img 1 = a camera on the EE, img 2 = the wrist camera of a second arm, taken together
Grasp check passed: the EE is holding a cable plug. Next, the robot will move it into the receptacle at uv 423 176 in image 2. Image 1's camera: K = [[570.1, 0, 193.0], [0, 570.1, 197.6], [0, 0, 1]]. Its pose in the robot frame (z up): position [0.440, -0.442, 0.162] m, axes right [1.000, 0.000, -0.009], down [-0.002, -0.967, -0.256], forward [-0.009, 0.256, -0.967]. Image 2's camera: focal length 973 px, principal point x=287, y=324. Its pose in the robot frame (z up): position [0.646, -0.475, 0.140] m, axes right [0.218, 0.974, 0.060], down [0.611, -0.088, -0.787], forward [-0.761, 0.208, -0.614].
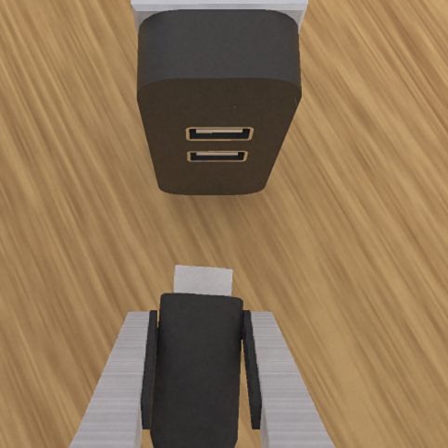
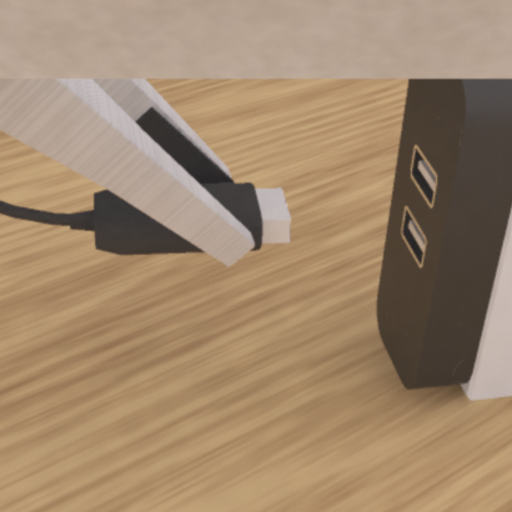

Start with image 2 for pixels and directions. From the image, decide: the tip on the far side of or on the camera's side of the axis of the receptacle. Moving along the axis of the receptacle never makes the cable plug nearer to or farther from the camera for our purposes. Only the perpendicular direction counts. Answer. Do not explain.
far side
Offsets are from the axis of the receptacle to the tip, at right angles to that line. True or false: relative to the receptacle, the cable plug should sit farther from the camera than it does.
False
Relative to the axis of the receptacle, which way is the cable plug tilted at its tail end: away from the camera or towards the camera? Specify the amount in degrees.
away, 3.1 deg
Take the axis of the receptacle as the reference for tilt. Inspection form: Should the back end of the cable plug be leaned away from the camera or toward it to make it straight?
The back end should be leaned 3.1° toward the camera.
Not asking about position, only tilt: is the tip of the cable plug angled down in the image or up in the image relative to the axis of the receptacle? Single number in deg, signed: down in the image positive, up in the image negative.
2.0
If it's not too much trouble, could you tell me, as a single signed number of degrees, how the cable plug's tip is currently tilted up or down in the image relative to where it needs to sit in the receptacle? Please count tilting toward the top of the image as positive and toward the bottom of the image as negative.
-2.0°
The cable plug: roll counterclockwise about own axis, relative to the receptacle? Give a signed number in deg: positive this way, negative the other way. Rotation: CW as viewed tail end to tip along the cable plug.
-0.4
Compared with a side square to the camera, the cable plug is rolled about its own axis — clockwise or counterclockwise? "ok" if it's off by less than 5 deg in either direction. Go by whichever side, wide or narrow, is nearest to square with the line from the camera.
clockwise
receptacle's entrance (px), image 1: x=219, y=133
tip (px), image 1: x=203, y=268
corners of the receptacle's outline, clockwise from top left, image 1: x=188, y=128, x=250, y=128, x=248, y=139, x=189, y=139
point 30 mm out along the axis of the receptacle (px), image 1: x=220, y=246
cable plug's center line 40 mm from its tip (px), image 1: x=194, y=428
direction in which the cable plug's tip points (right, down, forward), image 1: [0.06, -0.96, 0.26]
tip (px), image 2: x=285, y=215
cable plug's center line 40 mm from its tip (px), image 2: x=126, y=219
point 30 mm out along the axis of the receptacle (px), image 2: x=307, y=182
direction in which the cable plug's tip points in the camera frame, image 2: [0.99, -0.05, 0.16]
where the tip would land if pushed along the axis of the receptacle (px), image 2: x=412, y=206
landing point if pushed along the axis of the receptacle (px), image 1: x=203, y=148
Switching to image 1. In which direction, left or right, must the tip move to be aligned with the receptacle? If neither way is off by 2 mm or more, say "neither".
right
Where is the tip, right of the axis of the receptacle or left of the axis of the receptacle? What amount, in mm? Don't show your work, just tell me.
left, 4.4 mm
